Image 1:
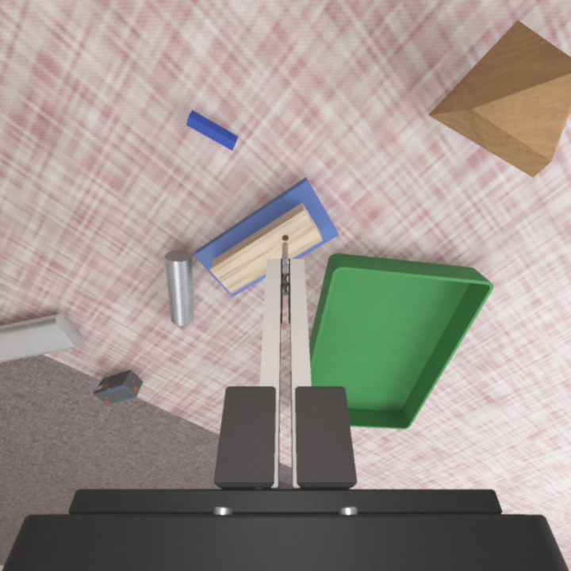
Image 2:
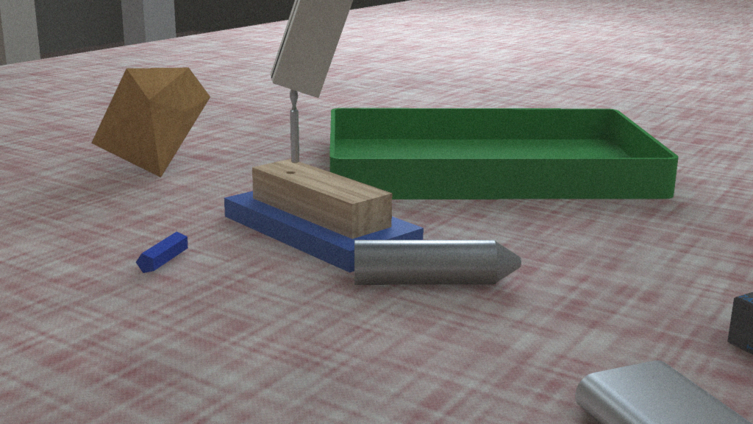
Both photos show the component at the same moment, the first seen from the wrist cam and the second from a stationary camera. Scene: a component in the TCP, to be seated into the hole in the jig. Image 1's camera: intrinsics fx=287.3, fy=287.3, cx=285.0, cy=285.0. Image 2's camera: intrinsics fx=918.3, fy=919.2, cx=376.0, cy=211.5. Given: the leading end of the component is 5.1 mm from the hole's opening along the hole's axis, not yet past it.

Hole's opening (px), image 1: (285, 238)
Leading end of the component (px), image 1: (285, 244)
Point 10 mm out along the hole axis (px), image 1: (285, 244)
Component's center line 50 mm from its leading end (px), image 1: (285, 287)
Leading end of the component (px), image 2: (295, 161)
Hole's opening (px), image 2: (290, 172)
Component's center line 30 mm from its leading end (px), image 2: (293, 99)
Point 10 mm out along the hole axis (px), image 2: (290, 152)
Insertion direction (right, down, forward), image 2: [-0.01, 0.95, 0.32]
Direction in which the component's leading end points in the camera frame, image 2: [-0.01, 0.94, 0.35]
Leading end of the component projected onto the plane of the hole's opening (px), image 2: (295, 172)
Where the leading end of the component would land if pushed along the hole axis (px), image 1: (284, 241)

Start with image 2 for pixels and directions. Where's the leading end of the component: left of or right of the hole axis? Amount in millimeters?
Right, 2.2 mm

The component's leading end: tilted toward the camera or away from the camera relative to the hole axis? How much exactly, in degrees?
Away, 1°

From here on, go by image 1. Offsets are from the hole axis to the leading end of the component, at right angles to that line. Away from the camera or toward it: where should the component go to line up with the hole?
Toward it

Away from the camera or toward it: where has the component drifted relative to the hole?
Away from it
